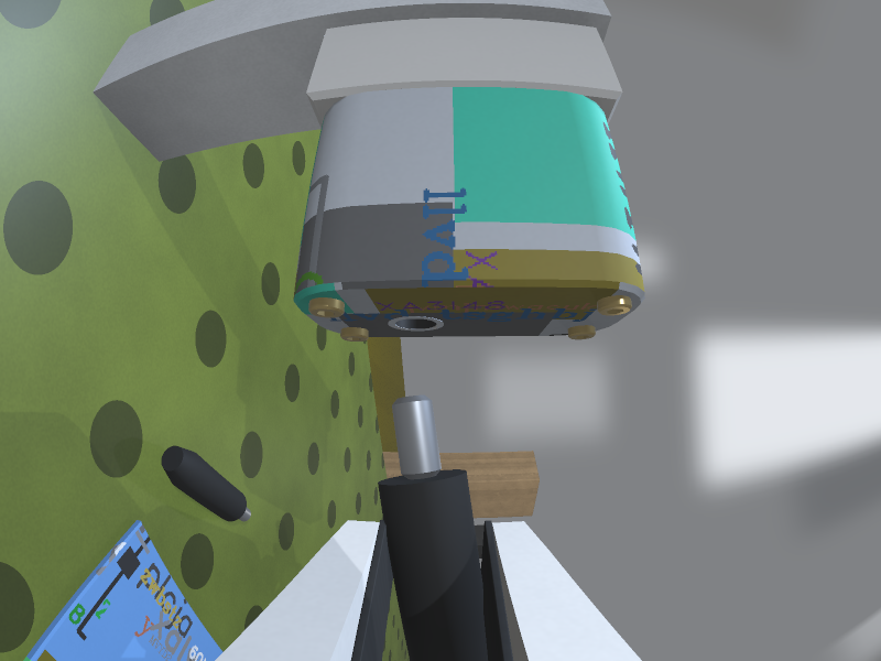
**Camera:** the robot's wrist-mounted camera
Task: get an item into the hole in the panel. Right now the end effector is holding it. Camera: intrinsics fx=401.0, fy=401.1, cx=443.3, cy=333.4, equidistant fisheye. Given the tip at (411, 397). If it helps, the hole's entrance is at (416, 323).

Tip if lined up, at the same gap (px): (415, 398)
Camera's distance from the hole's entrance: 6.0 cm
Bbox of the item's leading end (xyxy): [397, 395, 425, 399]
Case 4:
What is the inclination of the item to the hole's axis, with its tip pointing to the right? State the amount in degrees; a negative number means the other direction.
-8.0
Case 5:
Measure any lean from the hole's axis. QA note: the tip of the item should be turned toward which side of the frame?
Right
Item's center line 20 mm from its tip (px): (431, 539)
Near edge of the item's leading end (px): (411, 396)
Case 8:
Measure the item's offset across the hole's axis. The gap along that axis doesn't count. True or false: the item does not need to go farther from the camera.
False
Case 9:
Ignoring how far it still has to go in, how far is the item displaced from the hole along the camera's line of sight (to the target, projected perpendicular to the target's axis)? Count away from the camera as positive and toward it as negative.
-3 mm
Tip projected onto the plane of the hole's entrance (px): (412, 318)
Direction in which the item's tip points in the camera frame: [-0.14, -0.96, 0.23]
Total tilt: 8.0 degrees
